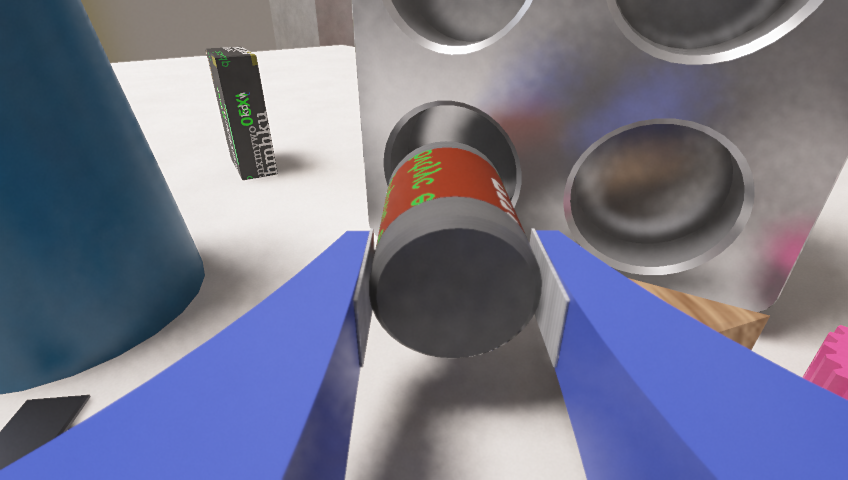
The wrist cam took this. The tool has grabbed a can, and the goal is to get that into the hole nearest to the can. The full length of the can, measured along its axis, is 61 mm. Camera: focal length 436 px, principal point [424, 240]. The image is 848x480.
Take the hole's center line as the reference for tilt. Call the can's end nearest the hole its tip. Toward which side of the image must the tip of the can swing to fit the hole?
Right

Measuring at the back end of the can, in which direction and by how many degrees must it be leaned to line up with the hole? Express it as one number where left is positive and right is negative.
+22°

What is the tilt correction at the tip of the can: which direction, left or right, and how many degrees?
Right, 22°

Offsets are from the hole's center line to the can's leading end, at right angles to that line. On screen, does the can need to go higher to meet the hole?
Yes

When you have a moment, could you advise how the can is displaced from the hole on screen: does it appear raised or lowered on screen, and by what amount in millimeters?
Lowered, 4.7 mm

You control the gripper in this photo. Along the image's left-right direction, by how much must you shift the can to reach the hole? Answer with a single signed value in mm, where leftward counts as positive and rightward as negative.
+1.4 mm
